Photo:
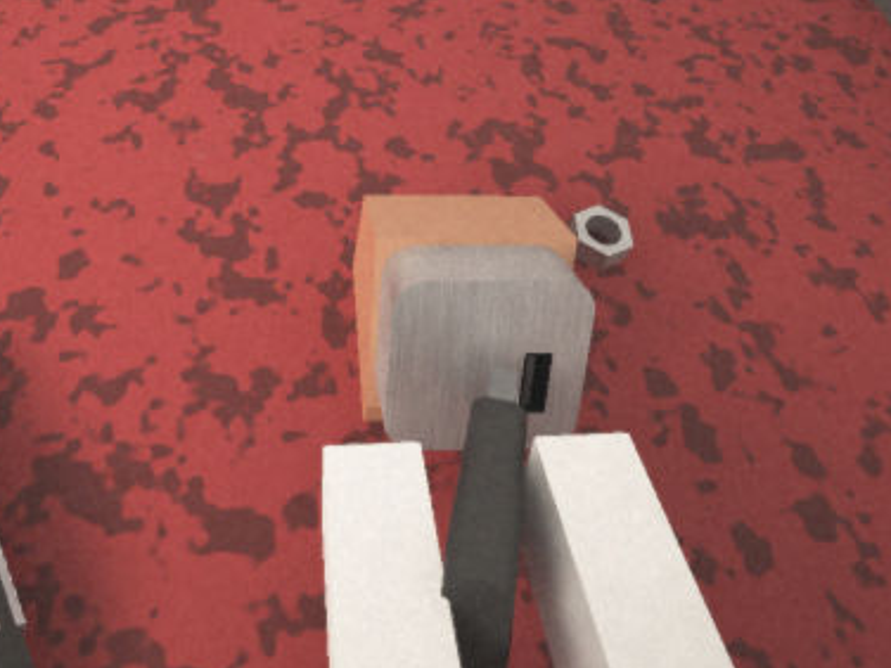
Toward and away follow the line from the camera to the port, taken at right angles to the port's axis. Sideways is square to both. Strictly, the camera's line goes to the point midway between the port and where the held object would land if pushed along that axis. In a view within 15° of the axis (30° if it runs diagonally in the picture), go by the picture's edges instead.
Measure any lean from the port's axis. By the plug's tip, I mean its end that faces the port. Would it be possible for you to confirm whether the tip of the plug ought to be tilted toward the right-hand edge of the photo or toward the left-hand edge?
It ought to be tilted toward the left-hand edge.

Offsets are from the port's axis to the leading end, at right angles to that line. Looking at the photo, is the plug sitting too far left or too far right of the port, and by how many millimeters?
Too far left, 6.1 mm

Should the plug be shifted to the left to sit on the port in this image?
No

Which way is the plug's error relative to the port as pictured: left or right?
Left

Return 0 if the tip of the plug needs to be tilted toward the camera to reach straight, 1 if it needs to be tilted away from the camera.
0
